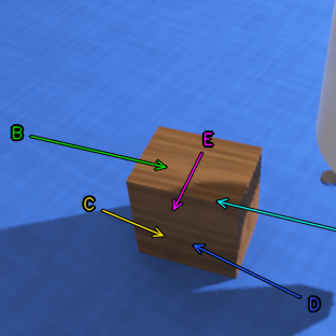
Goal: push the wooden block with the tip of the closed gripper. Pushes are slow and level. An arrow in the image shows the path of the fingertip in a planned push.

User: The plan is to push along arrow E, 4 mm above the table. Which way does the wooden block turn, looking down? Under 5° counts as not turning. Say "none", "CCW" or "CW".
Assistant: CCW
